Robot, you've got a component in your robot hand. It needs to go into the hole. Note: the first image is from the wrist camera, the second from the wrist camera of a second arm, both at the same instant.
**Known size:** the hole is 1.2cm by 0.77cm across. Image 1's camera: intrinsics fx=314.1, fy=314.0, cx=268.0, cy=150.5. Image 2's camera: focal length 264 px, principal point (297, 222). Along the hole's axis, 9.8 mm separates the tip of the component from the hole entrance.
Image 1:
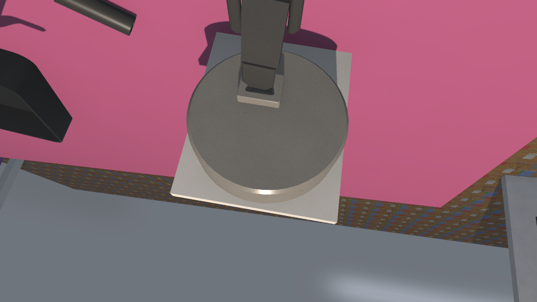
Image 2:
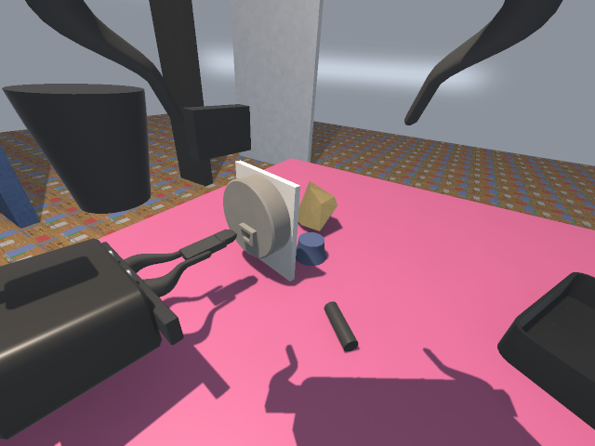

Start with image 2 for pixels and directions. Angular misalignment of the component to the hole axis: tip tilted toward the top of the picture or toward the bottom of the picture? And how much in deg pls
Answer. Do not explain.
Up, 1°
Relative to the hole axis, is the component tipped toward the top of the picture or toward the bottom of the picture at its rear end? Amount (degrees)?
Down, 1°
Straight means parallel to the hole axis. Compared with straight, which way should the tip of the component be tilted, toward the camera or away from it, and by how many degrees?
Away from the camera, 5°
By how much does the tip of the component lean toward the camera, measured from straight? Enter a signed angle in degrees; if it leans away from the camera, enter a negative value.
5°
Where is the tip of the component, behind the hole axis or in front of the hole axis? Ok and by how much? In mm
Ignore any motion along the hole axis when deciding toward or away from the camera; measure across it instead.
In front, 3.5 mm
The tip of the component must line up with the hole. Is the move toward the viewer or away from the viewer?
Away
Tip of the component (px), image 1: (258, 83)
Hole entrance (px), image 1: (260, 85)
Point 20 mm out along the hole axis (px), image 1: (261, 53)
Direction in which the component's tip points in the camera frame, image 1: [-0.09, 0.41, 0.91]
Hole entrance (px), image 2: (245, 235)
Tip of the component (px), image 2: (234, 233)
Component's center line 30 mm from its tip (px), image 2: (197, 251)
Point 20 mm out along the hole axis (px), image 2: (223, 245)
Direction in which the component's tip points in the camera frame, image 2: [0.73, -0.37, 0.57]
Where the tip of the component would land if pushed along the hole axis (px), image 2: (245, 229)
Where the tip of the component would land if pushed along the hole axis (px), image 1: (258, 97)
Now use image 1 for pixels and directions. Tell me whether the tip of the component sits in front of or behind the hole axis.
In front
